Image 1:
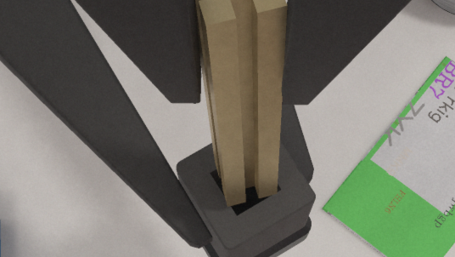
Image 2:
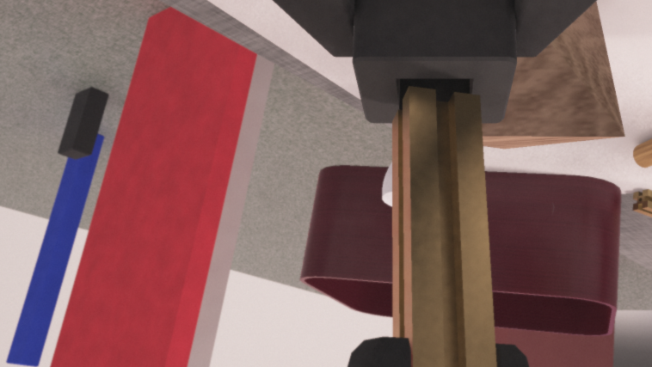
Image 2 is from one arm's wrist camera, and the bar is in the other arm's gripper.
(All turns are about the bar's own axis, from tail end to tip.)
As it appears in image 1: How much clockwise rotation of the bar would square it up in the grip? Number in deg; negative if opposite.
16

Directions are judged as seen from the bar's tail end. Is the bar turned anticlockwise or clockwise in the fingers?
anticlockwise
